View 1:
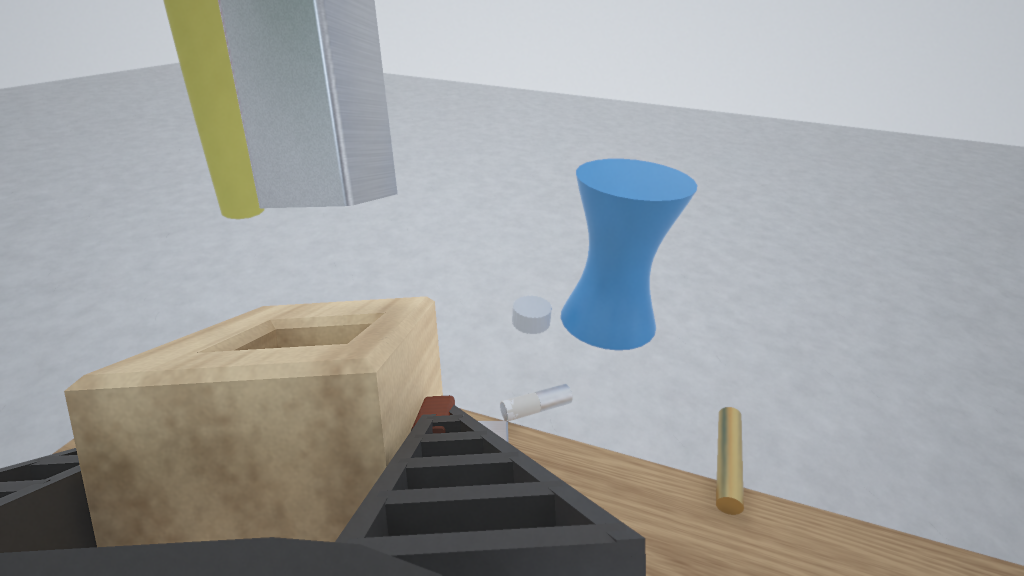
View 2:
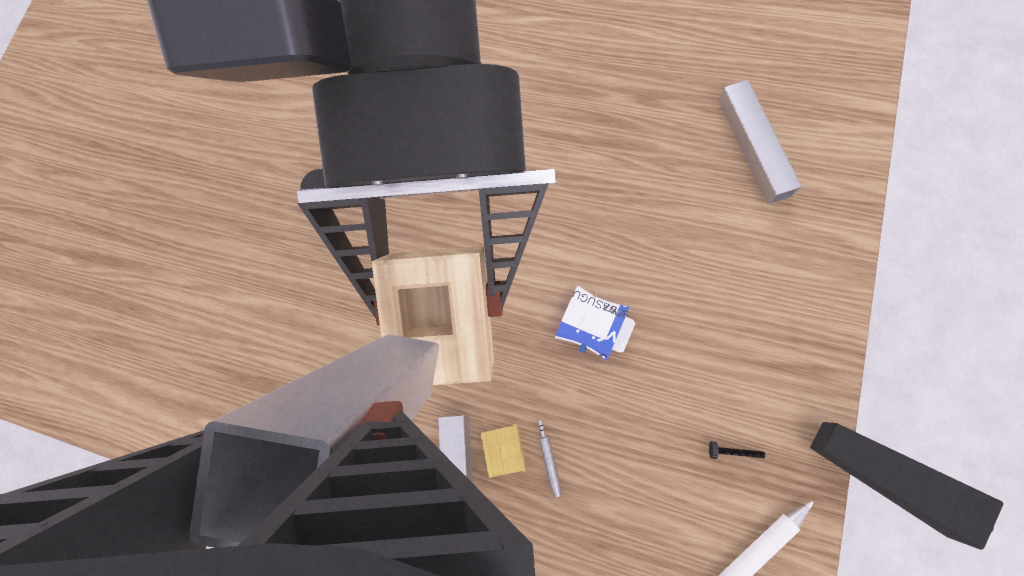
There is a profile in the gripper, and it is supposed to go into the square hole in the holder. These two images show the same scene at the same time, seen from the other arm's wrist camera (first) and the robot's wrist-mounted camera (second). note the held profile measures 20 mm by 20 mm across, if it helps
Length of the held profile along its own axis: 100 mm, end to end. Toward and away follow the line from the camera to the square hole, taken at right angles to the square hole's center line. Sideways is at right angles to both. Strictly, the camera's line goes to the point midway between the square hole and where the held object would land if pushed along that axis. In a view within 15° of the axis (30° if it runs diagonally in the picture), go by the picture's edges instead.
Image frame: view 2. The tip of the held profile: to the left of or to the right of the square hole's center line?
Left
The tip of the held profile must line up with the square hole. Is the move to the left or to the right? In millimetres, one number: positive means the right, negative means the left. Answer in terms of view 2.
+2.2
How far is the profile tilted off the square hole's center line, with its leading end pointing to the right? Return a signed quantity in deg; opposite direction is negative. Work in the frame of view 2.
+0.9
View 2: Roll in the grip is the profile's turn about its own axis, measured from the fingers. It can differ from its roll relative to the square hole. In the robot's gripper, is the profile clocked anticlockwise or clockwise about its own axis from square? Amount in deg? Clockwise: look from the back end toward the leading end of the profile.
14.3° clockwise
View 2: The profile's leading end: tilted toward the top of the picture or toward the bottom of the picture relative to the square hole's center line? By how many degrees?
7.8° down
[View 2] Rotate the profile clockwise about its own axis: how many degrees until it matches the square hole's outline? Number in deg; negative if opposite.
-14.0
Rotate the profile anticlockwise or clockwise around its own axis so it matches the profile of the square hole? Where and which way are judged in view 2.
Anticlockwise
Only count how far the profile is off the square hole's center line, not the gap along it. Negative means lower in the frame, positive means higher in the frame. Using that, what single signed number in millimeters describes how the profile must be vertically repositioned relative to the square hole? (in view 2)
+14.0 mm
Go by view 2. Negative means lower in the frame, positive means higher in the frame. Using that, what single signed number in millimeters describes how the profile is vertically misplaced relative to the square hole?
-14.0 mm
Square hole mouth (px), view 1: (303, 330)
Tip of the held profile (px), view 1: (333, 200)
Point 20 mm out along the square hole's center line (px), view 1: (289, 219)
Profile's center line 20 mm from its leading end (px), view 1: (316, 95)
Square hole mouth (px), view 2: (424, 313)
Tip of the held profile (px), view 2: (408, 365)
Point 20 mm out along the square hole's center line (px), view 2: (414, 325)
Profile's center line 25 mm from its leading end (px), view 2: (389, 381)
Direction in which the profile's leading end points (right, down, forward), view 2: [0.02, -0.04, 1.00]
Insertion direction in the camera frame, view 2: [0.01, -0.18, 0.98]
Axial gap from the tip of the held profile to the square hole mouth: 23.5 mm
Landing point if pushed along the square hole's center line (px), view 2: (420, 346)
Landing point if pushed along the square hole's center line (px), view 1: (346, 313)
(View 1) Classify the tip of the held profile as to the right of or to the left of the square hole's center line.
Right
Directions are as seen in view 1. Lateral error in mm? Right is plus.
8.1 mm
